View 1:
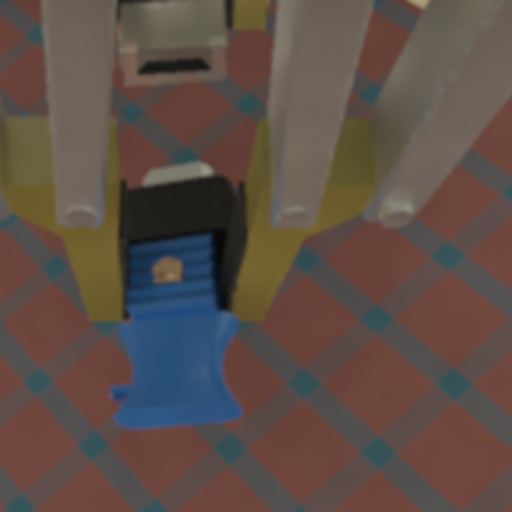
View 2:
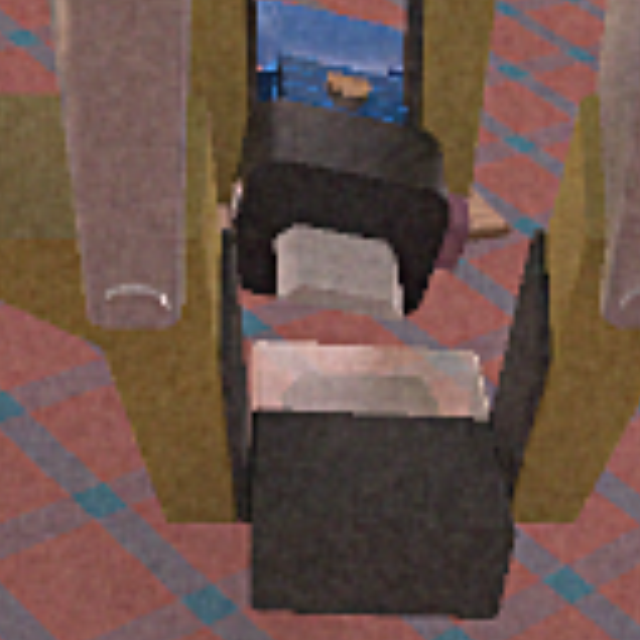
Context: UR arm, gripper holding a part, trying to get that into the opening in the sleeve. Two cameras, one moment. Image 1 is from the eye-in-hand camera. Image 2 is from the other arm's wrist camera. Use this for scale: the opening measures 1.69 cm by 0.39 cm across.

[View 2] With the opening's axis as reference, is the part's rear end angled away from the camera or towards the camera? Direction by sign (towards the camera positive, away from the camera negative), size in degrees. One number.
7

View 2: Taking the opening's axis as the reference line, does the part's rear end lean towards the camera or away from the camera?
towards

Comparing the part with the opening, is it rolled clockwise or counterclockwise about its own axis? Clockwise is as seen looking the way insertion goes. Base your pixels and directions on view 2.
counterclockwise

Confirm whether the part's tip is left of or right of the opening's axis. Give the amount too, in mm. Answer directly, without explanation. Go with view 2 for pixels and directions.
0.9 mm left

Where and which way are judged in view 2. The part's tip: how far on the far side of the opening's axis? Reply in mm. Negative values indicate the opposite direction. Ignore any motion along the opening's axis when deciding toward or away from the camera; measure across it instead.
3.3

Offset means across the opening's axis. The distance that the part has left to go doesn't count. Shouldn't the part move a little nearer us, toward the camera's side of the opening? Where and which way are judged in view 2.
Yes
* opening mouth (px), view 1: (173, 66)
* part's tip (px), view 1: (176, 170)
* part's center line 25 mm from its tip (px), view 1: (176, 264)
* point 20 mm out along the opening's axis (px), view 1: (174, 142)
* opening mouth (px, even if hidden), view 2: (360, 390)
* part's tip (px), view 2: (343, 301)
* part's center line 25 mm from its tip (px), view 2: (334, 181)
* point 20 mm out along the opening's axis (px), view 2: (350, 294)
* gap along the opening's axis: 24.5 mm
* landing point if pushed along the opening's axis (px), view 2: (355, 418)
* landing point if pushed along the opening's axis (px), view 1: (175, 77)

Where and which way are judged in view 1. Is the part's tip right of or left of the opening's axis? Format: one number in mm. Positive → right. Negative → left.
0.4
